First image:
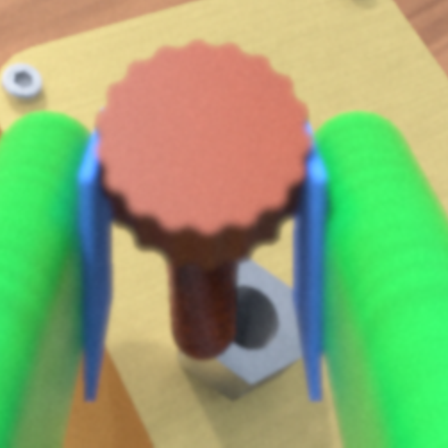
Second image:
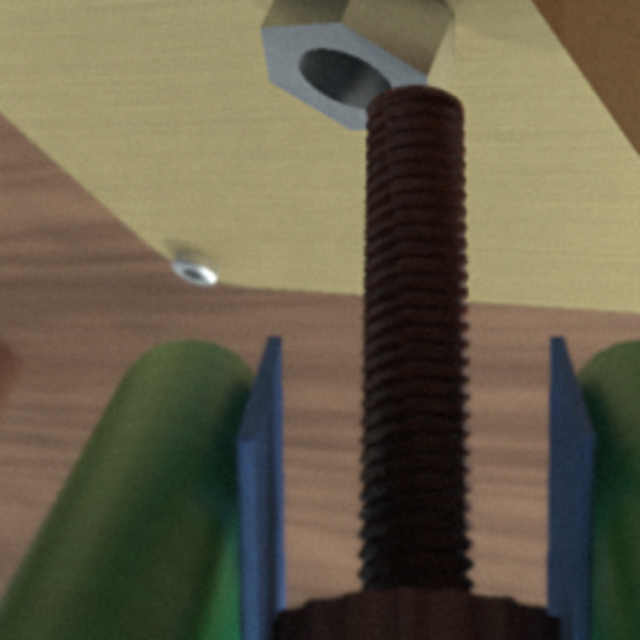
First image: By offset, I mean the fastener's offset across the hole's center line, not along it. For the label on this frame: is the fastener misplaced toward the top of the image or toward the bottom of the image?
Bottom

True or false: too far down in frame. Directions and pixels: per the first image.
True

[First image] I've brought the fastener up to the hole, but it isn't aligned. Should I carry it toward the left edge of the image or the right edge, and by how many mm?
The right edge, 7.1 mm

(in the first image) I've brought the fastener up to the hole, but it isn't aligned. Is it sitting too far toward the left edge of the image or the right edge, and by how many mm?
The left edge, 7.1 mm

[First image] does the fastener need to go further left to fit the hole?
no

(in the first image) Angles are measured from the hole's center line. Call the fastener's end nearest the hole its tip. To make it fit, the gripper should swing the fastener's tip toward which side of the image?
Left

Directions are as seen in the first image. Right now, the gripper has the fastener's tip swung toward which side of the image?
Right
